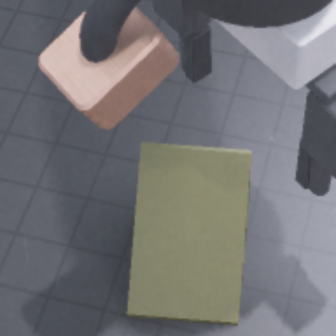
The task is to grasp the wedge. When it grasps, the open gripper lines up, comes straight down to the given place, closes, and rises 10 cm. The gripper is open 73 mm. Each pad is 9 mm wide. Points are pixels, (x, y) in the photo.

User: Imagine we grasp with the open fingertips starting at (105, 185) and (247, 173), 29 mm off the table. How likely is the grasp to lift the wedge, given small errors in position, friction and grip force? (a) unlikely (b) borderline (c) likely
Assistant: b
